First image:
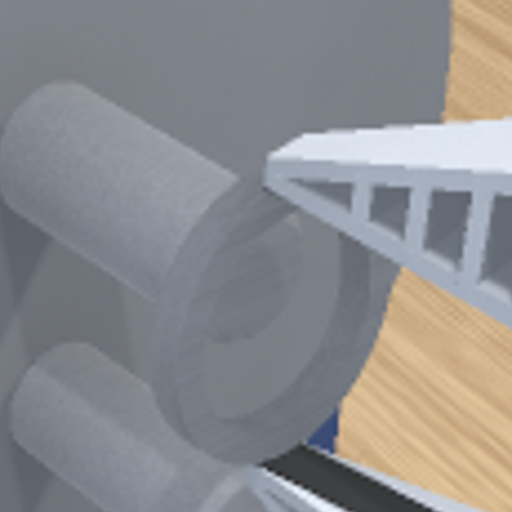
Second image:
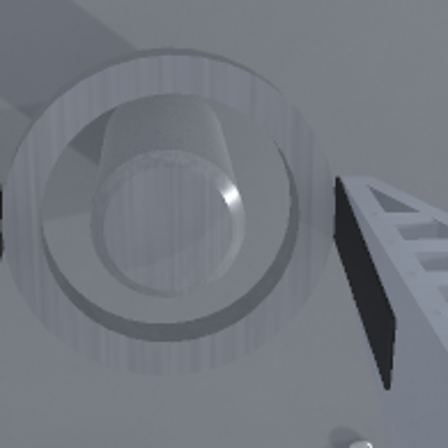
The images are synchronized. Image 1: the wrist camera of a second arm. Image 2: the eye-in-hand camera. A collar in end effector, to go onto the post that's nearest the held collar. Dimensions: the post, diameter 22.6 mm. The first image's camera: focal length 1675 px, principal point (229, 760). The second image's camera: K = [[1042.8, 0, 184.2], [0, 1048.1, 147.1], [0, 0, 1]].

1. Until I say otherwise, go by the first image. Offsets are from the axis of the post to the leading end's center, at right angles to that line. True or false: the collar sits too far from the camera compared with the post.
False
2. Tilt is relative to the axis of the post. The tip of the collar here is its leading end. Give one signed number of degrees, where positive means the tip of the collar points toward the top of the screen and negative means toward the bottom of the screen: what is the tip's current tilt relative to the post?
-3
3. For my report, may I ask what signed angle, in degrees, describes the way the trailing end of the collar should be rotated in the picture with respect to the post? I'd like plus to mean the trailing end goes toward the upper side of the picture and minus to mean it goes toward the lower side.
-3°
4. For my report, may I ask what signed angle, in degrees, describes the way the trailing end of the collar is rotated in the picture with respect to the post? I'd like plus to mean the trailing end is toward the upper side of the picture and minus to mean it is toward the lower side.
+3°
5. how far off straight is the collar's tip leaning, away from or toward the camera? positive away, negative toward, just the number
+3°
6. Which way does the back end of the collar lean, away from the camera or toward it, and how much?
Toward the camera, 3 degrees.
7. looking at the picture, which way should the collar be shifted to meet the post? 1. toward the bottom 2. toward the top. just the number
2
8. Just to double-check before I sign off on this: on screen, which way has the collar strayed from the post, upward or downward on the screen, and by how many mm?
Downward, 3 mm
